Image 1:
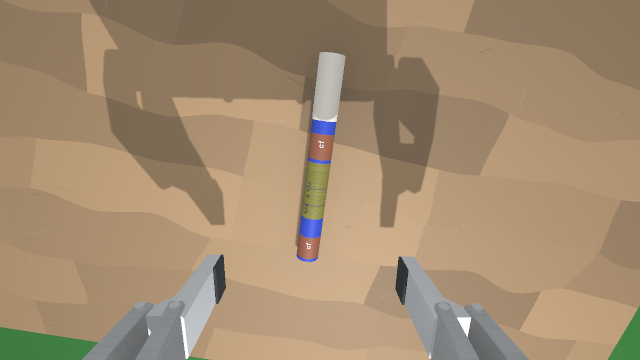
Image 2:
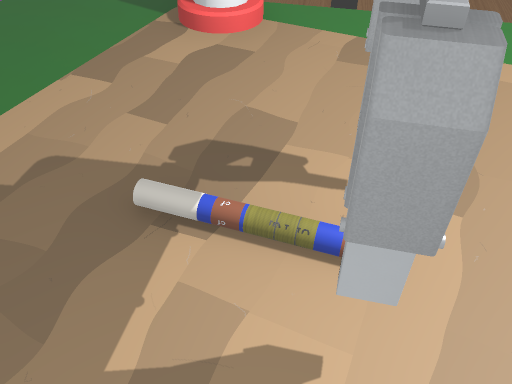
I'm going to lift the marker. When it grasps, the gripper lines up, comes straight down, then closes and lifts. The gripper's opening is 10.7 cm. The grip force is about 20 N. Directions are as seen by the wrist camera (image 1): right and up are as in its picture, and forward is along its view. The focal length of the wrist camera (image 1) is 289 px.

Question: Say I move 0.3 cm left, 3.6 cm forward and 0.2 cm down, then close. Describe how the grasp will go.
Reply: It's held firmly, and lifts cleanly.

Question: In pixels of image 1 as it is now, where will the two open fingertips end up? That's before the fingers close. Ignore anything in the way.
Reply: (237, 258) and (380, 259)

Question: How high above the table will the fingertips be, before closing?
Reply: 0.7 cm
